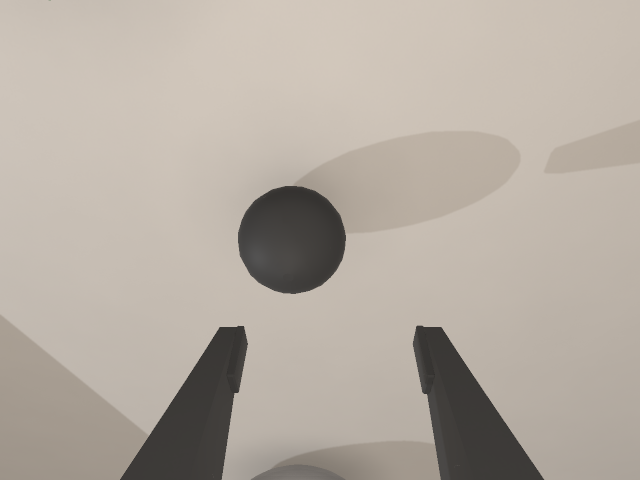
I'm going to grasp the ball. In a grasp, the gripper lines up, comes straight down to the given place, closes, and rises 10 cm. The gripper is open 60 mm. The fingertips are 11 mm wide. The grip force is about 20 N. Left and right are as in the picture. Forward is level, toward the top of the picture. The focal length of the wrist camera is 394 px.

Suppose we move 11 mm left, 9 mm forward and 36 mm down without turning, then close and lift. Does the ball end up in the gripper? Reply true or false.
true
